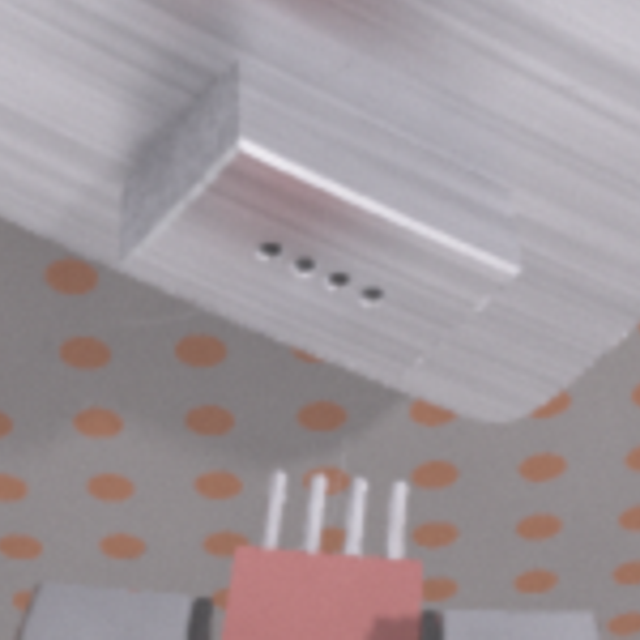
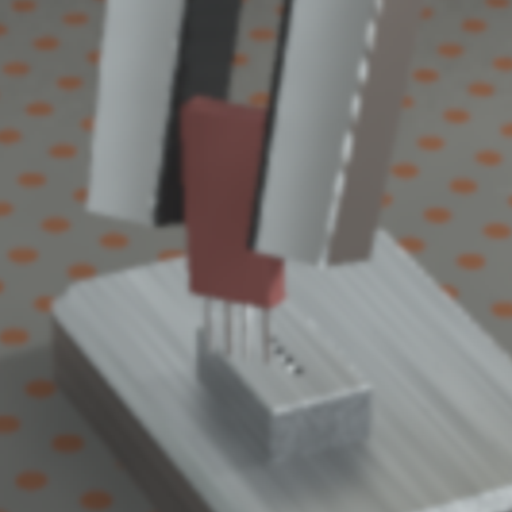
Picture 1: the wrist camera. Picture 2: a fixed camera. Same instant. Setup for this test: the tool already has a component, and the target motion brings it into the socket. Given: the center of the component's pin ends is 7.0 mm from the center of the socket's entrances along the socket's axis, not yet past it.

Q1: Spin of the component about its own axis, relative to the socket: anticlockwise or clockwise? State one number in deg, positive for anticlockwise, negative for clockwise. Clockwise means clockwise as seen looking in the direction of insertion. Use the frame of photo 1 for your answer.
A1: 33
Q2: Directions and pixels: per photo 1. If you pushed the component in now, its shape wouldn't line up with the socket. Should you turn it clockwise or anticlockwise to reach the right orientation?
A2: Turn it clockwise.
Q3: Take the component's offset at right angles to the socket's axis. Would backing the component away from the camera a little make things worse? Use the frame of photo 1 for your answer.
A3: Yes
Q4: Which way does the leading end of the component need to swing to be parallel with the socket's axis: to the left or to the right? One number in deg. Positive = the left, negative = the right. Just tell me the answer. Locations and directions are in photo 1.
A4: 7
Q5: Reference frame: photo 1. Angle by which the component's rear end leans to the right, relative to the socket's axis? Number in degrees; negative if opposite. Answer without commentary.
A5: -7
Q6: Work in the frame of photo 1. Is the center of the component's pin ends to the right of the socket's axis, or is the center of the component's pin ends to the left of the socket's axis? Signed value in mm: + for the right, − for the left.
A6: 0.3
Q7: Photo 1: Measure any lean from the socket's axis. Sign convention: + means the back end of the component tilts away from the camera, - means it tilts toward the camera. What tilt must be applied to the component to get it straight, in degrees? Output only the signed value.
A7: +7
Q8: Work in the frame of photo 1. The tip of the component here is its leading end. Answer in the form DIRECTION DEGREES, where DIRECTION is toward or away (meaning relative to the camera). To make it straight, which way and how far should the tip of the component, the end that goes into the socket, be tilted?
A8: toward 7
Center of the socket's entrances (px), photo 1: [321, 274]
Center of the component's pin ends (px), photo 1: [338, 481]
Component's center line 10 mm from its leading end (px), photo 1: [326, 598]
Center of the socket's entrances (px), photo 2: [283, 354]
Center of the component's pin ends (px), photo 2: [239, 356]
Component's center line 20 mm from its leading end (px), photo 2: [233, 199]
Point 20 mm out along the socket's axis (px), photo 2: [286, 213]
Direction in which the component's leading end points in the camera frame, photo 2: [0.02, 0.92, 0.39]
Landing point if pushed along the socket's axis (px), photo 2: [238, 406]
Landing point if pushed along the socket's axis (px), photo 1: [333, 398]
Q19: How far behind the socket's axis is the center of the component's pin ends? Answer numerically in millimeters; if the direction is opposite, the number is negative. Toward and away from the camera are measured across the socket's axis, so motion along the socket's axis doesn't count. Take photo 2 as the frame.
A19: -11.3
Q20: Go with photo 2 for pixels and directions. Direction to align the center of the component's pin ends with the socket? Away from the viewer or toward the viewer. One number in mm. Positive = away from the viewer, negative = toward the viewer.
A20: 11.3
